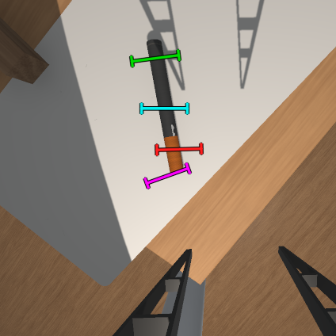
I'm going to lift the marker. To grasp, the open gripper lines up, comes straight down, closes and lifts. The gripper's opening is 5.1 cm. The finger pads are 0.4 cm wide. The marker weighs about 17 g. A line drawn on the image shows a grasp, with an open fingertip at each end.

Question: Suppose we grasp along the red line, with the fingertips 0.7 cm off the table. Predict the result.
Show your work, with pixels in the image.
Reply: Open fingertips: (156, 149) and (201, 148)
Way in: clear.
The fingers overlap it by 0.9 cm from their tips.
Width at the pads: 1.7 cm
Once gripped, the pads press on it about 10° from head-on.
Weight: about 17 g
Center of mass: (166, 110), 4.4 cm horizontally from the middle of where it's gripped
The pads can hold that.
Answer: It's held firmly, and lifts cleanly.
